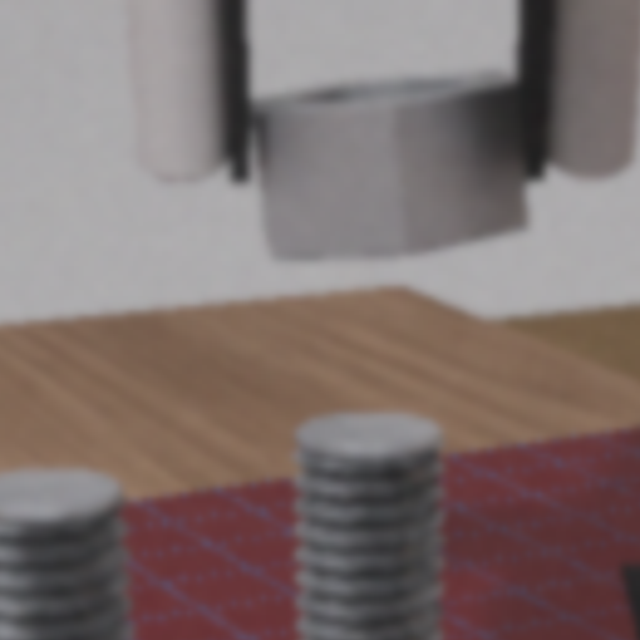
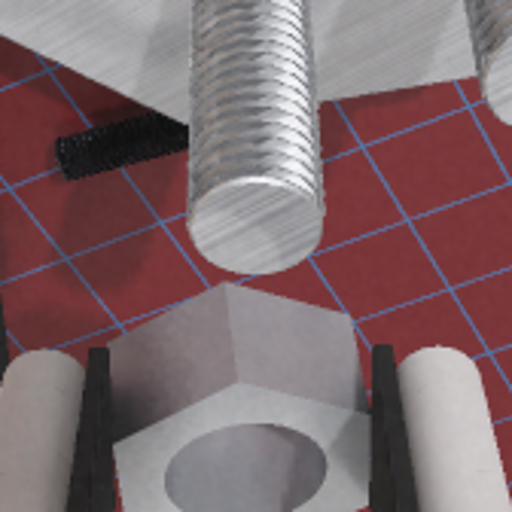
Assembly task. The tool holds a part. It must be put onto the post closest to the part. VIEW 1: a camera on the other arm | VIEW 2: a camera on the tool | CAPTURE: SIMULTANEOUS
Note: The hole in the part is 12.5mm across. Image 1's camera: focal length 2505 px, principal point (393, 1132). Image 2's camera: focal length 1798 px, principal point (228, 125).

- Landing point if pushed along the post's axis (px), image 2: (230, 250)
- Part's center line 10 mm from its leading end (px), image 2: (245, 473)

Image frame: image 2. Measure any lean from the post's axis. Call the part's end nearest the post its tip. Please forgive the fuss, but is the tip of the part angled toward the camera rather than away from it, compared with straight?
Yes

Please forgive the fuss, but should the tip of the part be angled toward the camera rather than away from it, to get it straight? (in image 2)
No

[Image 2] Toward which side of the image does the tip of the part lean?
Left
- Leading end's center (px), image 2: (232, 372)
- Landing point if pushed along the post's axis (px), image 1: (395, 421)

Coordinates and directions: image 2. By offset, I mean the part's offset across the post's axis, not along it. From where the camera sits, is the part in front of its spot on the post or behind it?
behind

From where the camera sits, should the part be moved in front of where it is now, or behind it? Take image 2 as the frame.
in front
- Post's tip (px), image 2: (256, 229)
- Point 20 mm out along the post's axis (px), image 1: (365, 154)
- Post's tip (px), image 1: (368, 429)
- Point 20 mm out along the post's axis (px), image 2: (261, 410)
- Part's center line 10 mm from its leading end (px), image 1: (380, 93)
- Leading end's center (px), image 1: (394, 235)

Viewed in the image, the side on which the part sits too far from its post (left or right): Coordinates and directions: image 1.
Right
